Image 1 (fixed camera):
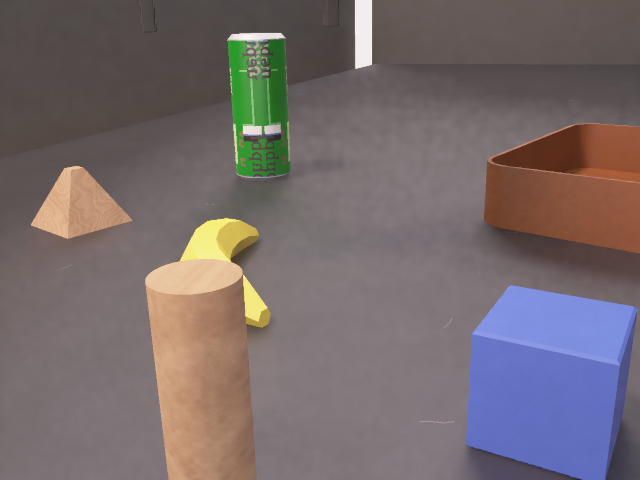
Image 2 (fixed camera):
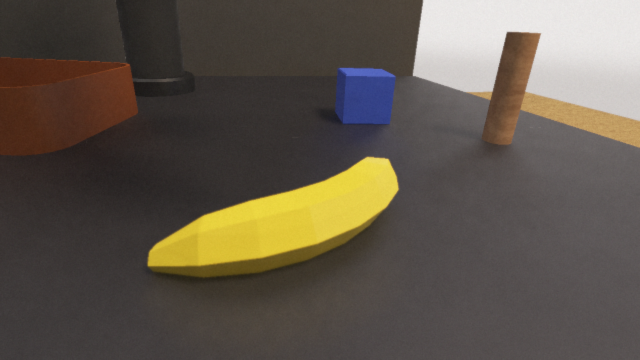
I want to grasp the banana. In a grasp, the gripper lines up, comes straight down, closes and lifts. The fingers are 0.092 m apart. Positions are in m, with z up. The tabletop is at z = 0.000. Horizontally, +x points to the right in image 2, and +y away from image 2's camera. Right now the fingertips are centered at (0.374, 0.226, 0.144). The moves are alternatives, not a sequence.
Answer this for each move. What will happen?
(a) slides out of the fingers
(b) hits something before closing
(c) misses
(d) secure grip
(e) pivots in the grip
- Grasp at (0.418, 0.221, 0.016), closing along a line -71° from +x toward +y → a
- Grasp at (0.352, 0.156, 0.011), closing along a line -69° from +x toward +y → a
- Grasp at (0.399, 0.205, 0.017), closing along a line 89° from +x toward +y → a
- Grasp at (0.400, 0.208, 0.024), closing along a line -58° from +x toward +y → a
